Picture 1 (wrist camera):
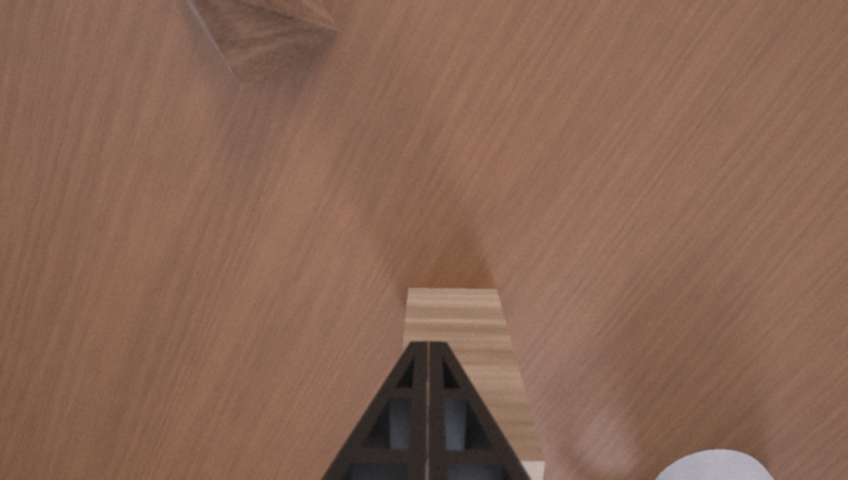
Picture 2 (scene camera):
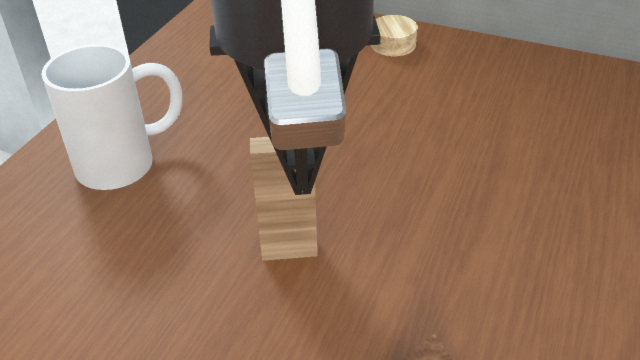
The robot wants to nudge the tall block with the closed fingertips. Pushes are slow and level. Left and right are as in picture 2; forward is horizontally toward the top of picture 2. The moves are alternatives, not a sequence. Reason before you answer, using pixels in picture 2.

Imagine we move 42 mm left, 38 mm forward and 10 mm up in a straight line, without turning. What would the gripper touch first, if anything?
Path of the gripper's tip: (302, 188) to (239, 139)
Height above the table: 89 mm to 99 mm
After 24 mm, a finger hits the tall block at (266, 152).
Answer: The tall block

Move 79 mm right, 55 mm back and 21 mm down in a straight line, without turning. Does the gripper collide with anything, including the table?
Path of the gripper's tip: (302, 188) to (436, 276)
Height above the table: 89 mm to 68 mm
Nothing is in the way.
Answer: No.
